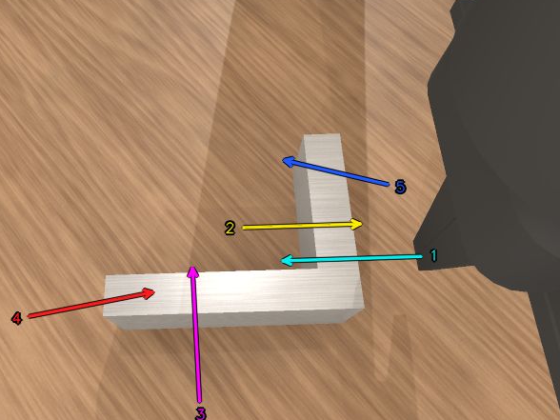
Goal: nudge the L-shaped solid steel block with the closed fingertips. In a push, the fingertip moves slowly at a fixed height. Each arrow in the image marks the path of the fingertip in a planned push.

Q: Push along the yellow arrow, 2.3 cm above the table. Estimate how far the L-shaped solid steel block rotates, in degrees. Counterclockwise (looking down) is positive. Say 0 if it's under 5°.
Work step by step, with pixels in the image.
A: The push goes from (243, 227) to (359, 223).
In the image, it goes mostly right.
The center of mass is at (267, 266). Projected to the push's height, it's at (269, 261).
The push's line passes above the center of mass.
Pushing right, above the center of mass, turns it clockwise.
Answer: -6
